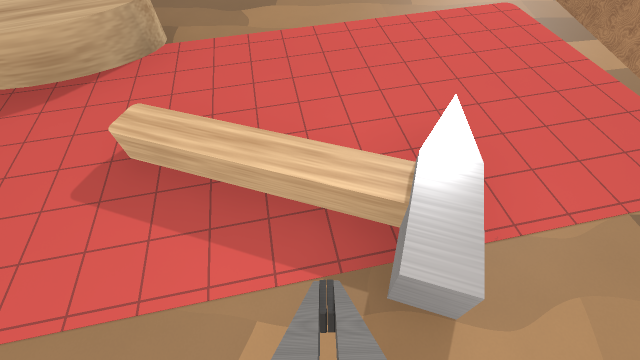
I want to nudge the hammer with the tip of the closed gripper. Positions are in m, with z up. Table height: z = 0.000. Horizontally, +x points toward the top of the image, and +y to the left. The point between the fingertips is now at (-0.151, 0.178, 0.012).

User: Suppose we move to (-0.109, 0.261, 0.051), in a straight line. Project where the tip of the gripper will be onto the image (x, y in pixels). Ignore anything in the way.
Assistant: (85, 130)

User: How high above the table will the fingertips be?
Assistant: 0.051 m

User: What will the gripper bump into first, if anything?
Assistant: Nothing

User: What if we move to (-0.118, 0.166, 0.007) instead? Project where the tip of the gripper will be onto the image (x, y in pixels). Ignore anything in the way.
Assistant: (354, 215)
